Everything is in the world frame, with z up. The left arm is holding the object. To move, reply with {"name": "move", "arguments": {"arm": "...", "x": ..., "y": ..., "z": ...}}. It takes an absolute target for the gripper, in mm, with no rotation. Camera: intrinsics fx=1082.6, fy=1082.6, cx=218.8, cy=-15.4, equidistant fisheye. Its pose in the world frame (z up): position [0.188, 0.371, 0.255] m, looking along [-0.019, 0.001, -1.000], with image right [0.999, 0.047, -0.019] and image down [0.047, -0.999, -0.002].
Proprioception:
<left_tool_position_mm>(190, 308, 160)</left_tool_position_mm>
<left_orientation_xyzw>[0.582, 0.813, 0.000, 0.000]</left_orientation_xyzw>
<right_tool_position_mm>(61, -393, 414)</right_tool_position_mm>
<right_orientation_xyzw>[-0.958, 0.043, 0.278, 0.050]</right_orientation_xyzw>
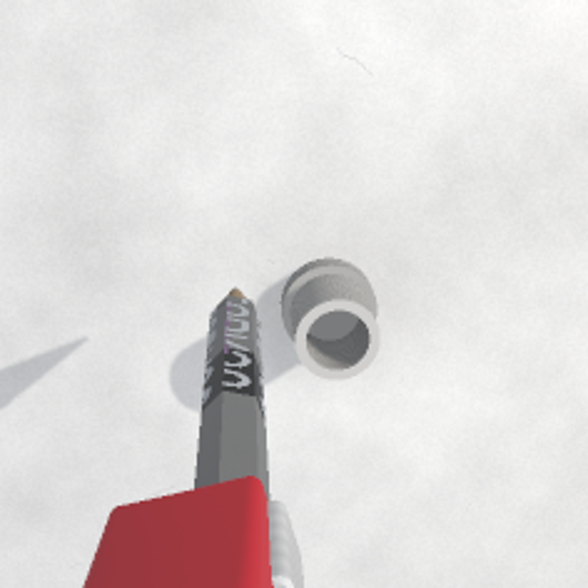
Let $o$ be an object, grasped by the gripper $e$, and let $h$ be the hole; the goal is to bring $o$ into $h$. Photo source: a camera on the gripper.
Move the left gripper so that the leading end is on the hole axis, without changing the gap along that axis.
{"name": "move", "arguments": {"arm": "left", "x": 213, "y": 295, "z": 160}}
